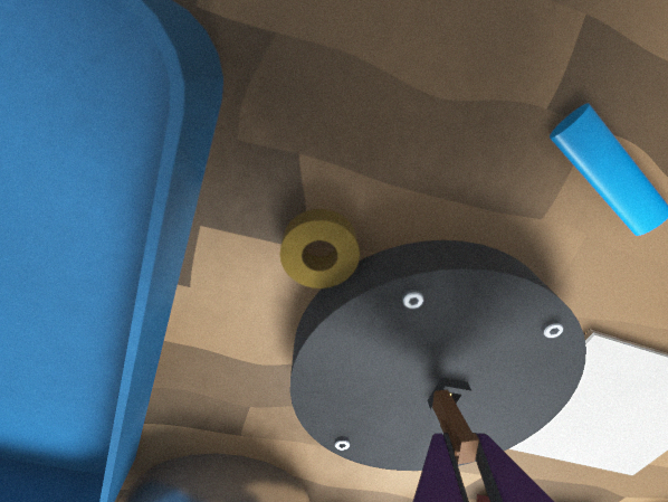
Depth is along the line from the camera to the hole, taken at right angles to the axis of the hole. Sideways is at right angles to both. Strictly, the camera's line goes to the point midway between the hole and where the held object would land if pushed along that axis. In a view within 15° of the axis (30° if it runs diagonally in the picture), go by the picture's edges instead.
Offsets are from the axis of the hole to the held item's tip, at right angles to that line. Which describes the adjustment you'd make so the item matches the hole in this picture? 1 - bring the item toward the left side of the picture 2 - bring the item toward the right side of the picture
2
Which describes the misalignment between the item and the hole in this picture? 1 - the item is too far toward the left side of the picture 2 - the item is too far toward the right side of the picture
1
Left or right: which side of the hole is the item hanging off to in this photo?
left
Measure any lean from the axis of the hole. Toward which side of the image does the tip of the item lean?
Left
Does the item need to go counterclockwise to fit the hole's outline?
No
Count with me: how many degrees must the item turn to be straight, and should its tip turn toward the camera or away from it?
3.7 degrees, toward the camera.
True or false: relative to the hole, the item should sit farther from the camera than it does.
True
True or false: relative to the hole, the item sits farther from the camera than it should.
False
